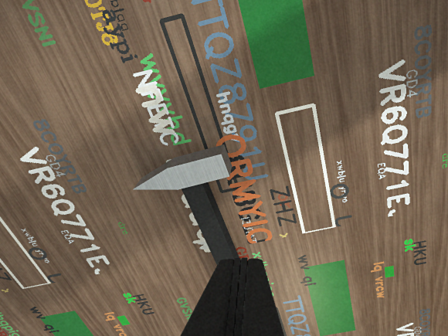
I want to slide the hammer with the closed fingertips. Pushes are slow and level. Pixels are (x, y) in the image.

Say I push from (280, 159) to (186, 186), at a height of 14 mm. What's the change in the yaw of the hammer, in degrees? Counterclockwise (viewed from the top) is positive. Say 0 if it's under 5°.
0

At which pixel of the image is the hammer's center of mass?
(194, 180)

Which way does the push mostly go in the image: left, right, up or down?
left
